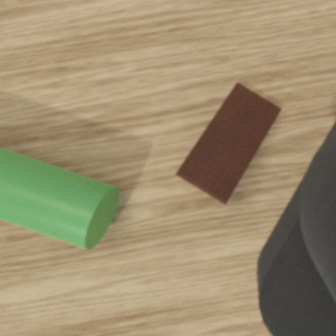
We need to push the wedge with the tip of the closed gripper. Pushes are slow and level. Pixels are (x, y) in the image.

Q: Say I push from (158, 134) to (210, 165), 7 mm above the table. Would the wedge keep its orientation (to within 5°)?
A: No.
